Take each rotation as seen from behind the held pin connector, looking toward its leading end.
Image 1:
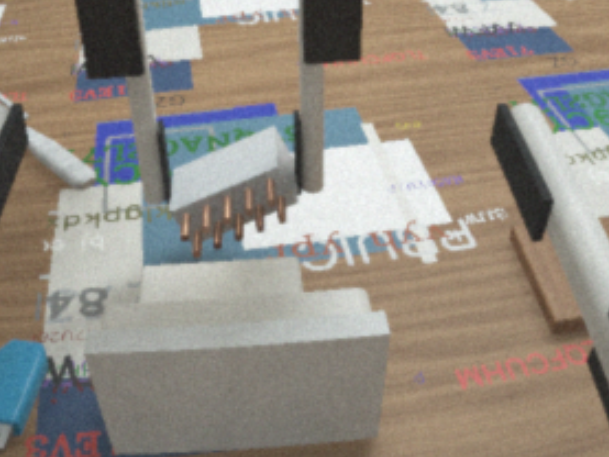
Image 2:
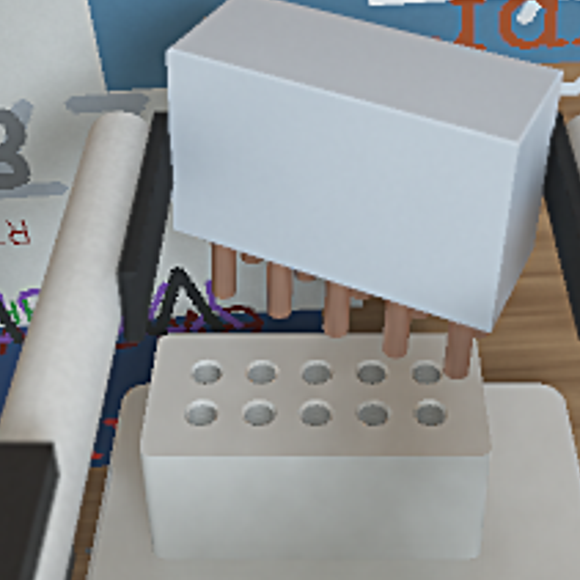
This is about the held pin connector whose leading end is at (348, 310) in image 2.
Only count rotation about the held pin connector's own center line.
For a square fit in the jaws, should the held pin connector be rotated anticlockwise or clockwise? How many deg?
24.4° anticlockwise
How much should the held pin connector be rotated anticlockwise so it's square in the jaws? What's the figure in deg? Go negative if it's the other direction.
24.4
